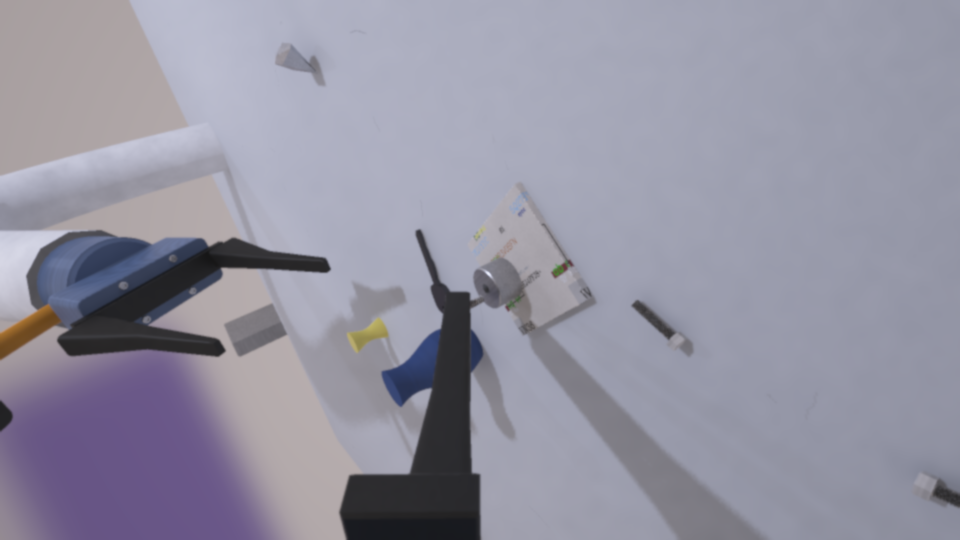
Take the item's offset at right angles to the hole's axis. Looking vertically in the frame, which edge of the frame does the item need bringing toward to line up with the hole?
The top edge

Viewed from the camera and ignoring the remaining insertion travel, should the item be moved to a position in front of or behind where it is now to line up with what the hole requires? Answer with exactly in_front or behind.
in_front

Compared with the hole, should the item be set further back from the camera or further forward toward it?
Further forward

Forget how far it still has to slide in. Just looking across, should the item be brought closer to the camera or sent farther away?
closer
